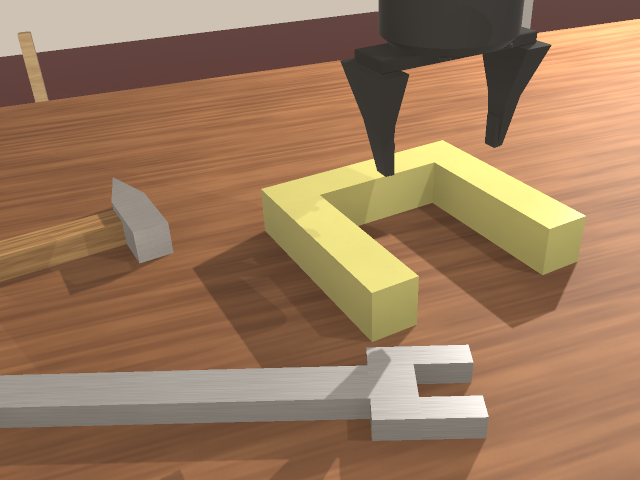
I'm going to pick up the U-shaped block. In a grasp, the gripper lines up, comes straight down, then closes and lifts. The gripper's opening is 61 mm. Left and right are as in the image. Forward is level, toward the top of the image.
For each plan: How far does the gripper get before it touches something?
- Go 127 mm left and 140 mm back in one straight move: All the way
